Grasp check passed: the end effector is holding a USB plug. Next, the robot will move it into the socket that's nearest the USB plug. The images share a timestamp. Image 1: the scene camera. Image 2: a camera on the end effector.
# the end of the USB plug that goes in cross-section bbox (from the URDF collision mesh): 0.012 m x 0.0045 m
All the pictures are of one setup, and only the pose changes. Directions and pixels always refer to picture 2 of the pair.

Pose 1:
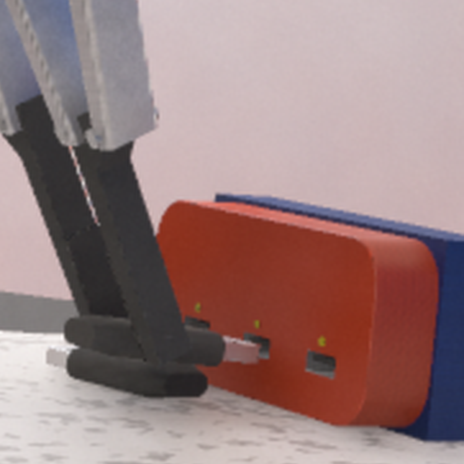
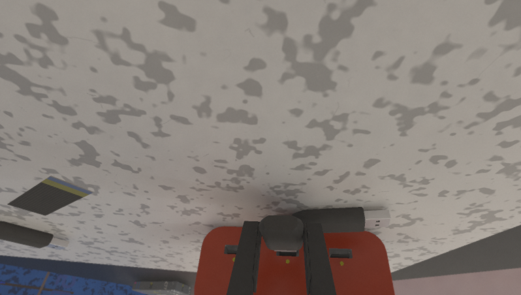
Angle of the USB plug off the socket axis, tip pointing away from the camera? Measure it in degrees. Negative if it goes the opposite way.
4.4
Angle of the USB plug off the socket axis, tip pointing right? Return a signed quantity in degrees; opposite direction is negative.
3.0
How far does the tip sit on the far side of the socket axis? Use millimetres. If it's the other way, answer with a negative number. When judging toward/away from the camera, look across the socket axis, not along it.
1.1
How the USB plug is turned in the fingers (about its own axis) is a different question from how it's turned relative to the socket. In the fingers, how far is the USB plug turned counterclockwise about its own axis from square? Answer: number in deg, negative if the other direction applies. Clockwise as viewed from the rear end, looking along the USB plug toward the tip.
0.1
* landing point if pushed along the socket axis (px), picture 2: (285, 249)

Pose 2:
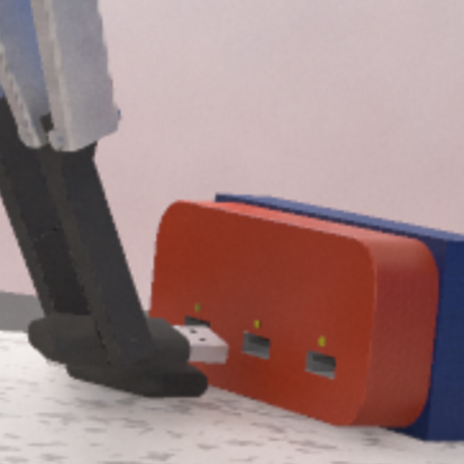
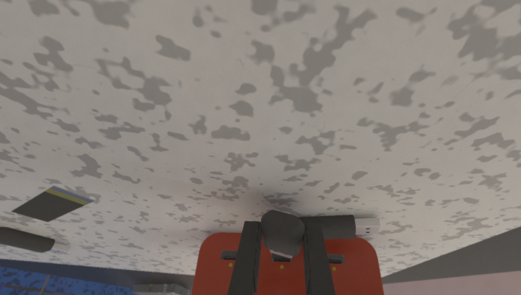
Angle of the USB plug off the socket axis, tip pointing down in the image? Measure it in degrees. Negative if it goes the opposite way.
0.0
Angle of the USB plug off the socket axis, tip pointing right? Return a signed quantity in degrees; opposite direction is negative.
0.0
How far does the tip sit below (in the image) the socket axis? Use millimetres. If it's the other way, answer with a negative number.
0.0
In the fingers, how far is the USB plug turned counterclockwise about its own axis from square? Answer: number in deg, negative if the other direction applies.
-13.8
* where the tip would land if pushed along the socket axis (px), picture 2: (281, 257)

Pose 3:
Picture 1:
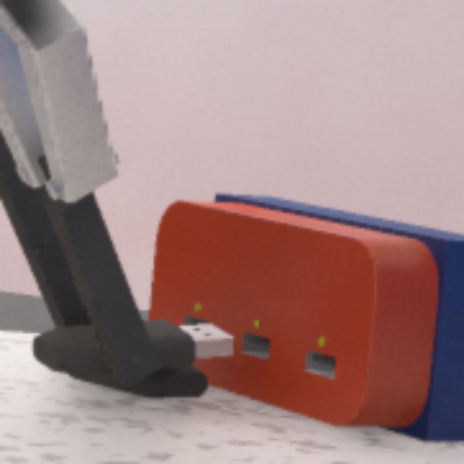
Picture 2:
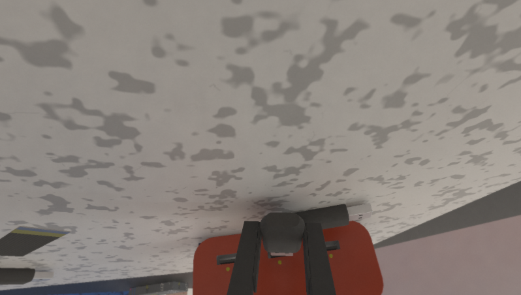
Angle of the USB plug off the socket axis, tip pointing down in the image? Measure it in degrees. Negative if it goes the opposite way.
5.6
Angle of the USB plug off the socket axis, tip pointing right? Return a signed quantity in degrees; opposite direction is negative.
0.0
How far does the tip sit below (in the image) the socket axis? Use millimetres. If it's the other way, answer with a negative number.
0.9
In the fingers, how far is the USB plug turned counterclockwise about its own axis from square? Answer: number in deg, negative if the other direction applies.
0.6
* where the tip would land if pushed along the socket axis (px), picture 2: (281, 254)
